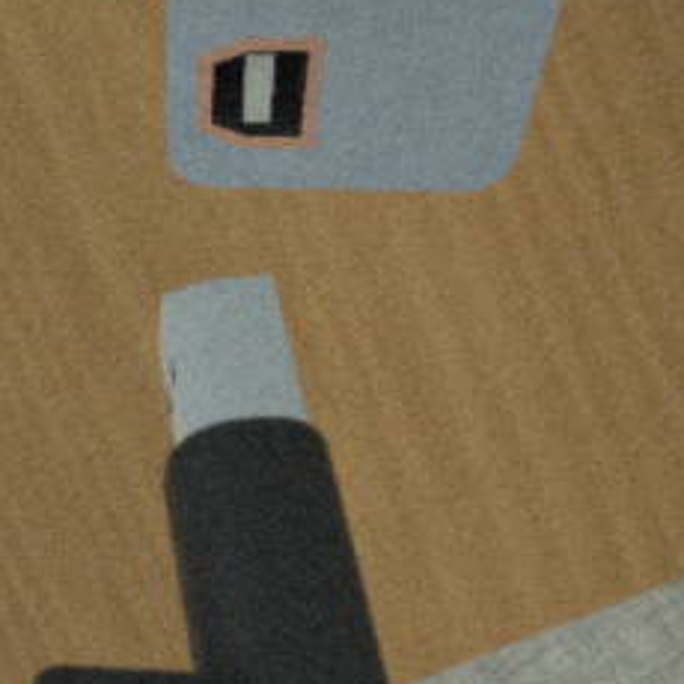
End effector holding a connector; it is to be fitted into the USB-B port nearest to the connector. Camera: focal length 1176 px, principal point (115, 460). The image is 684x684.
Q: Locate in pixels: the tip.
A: (212, 315)

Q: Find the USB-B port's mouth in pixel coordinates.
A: (258, 94)

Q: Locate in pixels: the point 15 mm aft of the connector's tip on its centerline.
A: (251, 502)

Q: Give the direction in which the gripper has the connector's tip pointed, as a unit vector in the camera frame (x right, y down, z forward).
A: [-0.12, -0.84, 0.53]

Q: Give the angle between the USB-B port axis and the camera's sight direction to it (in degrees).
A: 36

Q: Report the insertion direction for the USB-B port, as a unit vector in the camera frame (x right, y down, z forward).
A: [0.08, -0.80, 0.60]

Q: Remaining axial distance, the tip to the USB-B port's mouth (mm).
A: 25.1 mm

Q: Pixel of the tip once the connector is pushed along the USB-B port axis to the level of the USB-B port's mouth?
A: (220, 94)

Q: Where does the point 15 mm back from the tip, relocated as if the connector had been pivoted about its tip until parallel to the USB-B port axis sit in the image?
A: (205, 491)

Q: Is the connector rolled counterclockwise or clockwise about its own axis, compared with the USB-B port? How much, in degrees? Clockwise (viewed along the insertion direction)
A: 3 deg clockwise

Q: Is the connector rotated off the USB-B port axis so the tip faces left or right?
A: Left

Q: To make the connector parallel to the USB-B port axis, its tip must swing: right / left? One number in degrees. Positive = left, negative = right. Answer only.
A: -11

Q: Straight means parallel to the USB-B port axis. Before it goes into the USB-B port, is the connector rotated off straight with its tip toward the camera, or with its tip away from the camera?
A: It's rotated with its tip toward the camera.

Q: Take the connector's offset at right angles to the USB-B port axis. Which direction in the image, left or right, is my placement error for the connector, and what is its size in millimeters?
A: Left, 3.1 mm

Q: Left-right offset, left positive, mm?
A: 3.1 mm
